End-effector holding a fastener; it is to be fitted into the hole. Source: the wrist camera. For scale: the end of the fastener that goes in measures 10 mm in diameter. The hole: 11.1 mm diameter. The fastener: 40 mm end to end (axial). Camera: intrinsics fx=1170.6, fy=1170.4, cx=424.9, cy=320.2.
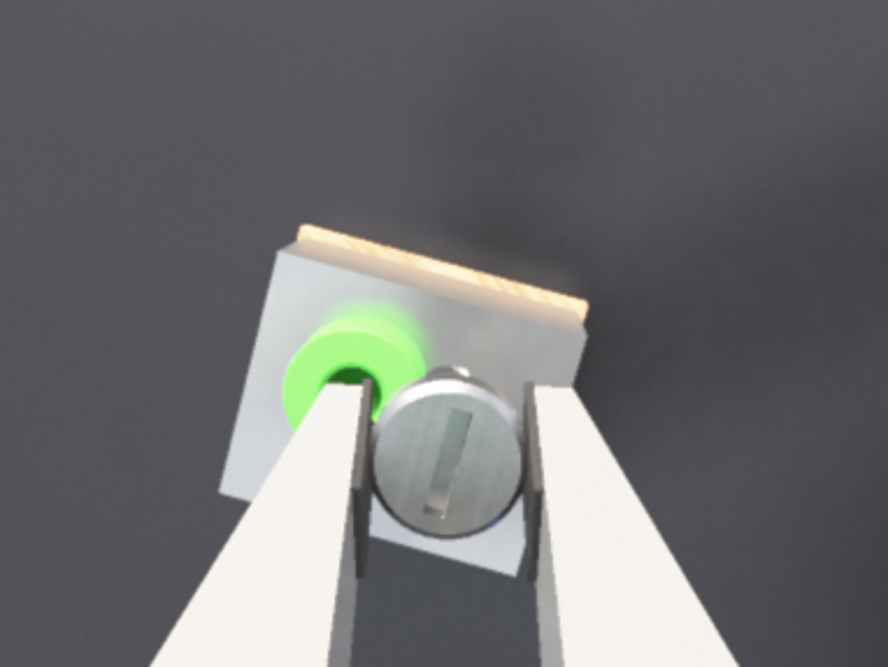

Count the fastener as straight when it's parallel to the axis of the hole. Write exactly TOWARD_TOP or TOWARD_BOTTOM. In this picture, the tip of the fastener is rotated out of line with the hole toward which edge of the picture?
TOWARD_BOTTOM

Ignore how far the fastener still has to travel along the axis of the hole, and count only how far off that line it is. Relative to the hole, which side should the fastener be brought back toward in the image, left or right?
Left

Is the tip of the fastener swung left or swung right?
It's swung left.

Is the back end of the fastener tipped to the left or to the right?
right

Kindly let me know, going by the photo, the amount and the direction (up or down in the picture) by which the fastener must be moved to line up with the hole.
Down, 9.5 mm
